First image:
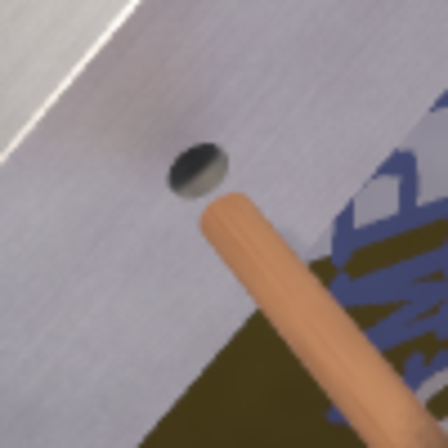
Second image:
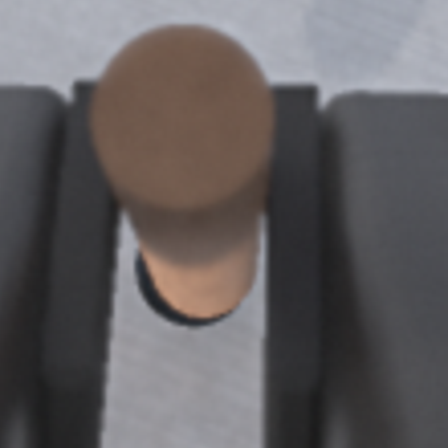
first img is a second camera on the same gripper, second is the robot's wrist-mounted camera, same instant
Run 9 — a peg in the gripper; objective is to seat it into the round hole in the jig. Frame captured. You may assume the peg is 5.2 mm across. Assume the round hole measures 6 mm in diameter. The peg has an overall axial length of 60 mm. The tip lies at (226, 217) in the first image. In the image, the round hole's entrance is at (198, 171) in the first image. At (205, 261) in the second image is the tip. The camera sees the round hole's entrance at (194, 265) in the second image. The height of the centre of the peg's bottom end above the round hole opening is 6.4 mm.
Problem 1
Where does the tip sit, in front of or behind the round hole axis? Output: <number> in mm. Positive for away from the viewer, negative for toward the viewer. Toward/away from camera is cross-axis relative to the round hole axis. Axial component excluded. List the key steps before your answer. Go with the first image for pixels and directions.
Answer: Tip at (226, 217), round hole at (198, 171)
Gap along the axis ≈ 6.4 mm
Pushed straight in, it lands at (194, 177)
Its miss has a component of 1.6 px away from the viewer
Scale that way ≈ 8.03 px/mm
Offset = 1.6 / 8.03 = 0.2 mm
Answer: 0.2
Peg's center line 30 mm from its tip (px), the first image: (409, 442)
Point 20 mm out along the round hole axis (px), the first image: (307, 304)
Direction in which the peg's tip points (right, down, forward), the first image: [-0.59, -0.55, 0.59]
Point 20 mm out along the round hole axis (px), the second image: (187, 234)
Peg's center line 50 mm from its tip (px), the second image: (188, 152)
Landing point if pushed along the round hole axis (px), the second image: (206, 270)
